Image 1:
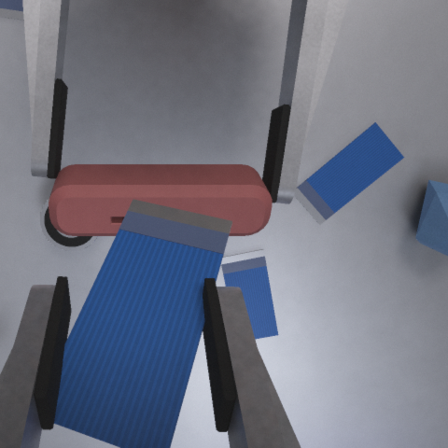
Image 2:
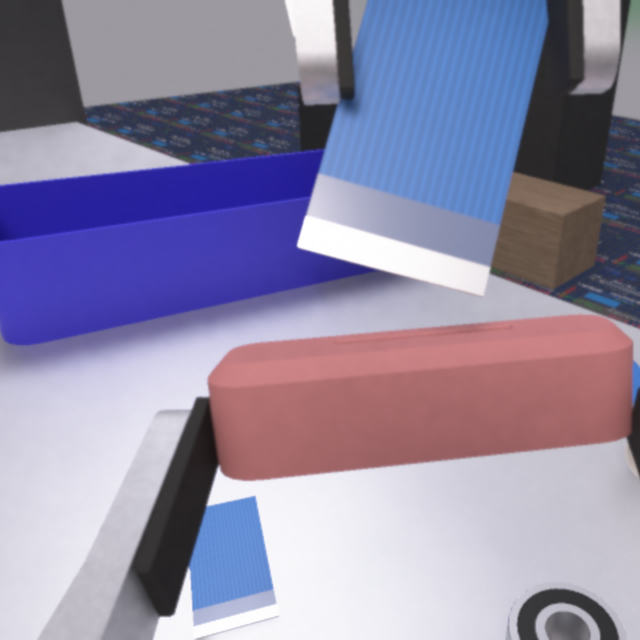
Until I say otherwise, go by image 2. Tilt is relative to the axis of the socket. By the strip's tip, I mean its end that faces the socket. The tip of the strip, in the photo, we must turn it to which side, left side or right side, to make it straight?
right
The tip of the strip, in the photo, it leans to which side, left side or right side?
left
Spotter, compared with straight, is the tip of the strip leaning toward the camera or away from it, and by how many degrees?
Toward the camera, 21°
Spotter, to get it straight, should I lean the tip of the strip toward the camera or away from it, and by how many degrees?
Away from the camera, 21°
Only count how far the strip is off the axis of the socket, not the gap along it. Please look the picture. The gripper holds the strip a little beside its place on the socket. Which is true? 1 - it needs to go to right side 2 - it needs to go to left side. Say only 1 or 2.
1
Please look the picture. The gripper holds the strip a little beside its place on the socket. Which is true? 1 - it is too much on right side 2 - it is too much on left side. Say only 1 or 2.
2
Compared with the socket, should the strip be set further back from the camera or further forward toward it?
Further back
